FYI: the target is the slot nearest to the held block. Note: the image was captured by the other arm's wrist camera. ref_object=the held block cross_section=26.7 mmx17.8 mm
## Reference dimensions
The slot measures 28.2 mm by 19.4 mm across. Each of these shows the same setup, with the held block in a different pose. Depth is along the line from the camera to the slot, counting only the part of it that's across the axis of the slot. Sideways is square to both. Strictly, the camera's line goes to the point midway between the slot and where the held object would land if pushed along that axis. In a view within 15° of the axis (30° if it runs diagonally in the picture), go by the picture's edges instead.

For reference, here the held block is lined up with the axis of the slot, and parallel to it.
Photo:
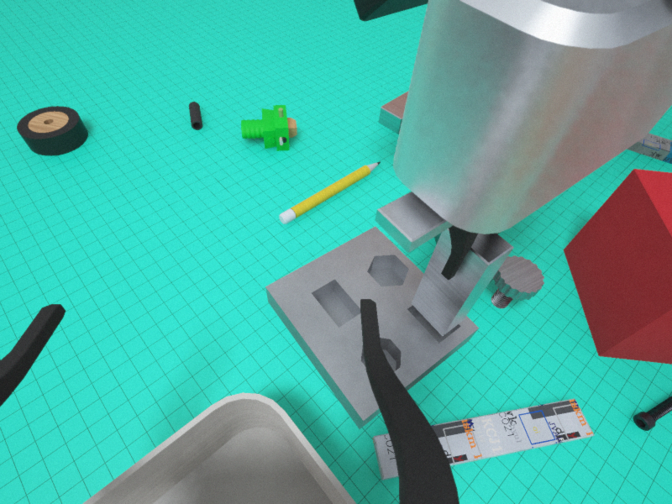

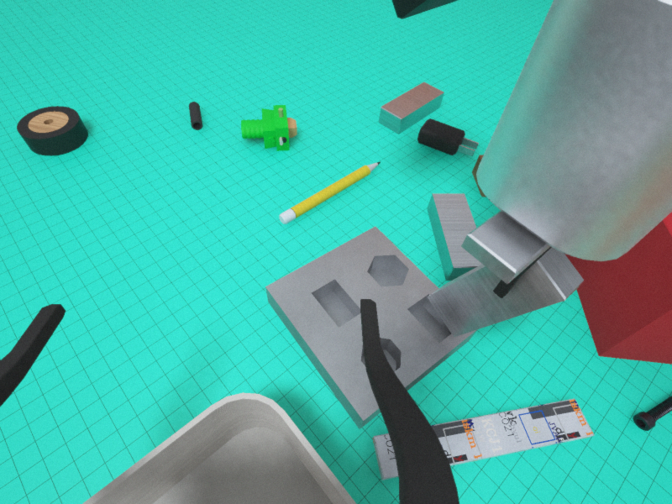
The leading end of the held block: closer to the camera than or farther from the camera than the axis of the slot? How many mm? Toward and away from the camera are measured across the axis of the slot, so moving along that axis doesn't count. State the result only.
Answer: closer, 2 mm
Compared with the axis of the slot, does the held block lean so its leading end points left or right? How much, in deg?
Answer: left, 22°
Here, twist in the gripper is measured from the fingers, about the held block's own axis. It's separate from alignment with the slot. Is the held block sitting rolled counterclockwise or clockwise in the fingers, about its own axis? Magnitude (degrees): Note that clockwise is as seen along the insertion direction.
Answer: clockwise, 3°
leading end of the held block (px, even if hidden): [449, 309]
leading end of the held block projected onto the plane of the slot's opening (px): [440, 324]
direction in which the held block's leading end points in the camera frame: [-0.37, 0.38, 0.85]

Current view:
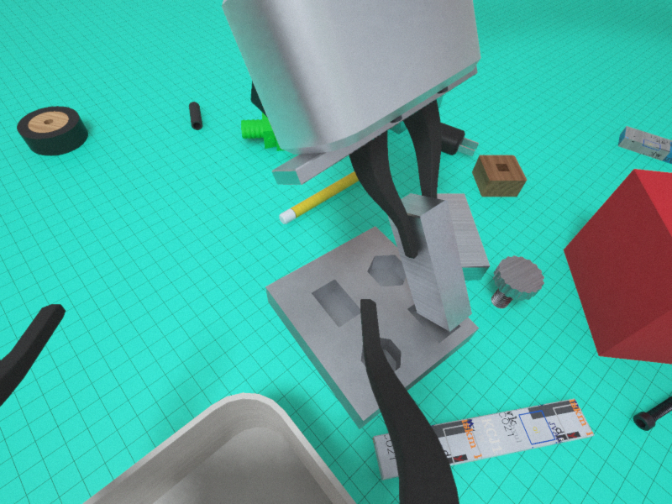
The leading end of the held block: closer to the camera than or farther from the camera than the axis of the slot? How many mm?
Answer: closer, 3 mm
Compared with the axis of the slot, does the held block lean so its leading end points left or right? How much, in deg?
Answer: right, 32°
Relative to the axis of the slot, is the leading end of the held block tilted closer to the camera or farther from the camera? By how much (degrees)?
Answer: closer, 7°
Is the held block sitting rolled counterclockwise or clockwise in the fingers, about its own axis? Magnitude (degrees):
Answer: clockwise, 13°
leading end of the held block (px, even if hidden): [443, 314]
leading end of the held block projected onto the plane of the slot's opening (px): [437, 324]
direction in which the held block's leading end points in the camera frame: [0.32, 0.82, 0.47]

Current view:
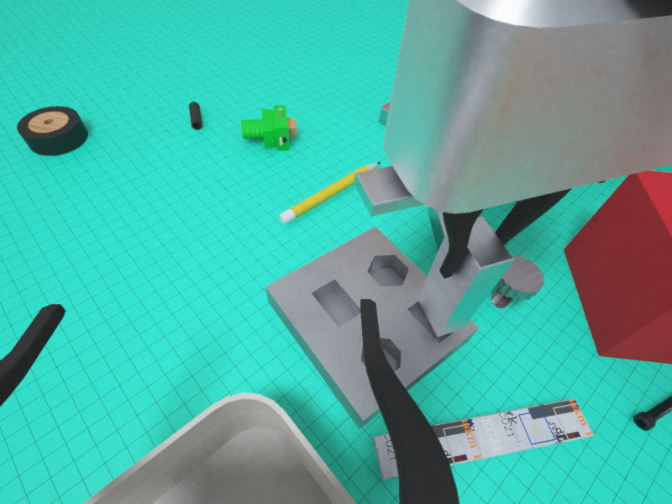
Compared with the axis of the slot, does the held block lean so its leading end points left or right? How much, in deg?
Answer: 0°
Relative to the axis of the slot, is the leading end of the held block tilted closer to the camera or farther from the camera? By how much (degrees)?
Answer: farther, 2°
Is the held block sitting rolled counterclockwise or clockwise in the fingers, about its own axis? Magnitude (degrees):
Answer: 0°
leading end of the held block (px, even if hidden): [440, 313]
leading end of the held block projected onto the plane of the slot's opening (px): [437, 318]
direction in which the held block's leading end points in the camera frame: [-0.04, 0.58, 0.82]

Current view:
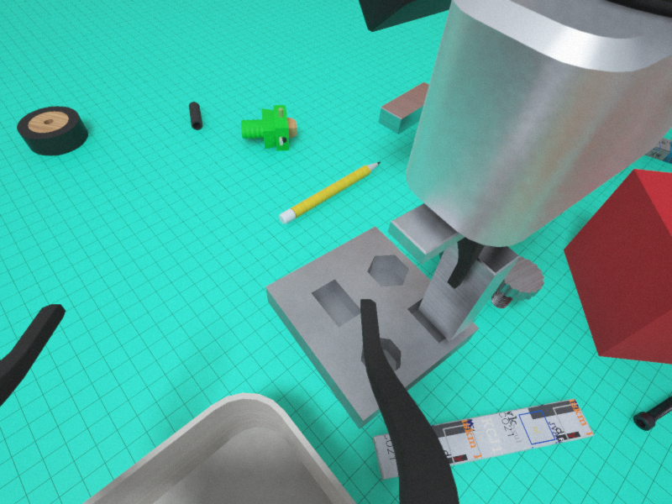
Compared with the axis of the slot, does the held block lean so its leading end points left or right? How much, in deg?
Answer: 0°
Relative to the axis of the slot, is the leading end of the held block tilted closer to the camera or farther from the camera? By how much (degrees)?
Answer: farther, 1°
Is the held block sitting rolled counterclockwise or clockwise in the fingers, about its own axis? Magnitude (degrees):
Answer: 0°
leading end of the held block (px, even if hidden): [443, 317]
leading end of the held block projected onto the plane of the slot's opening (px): [442, 320]
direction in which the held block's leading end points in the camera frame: [-0.04, 0.58, 0.81]
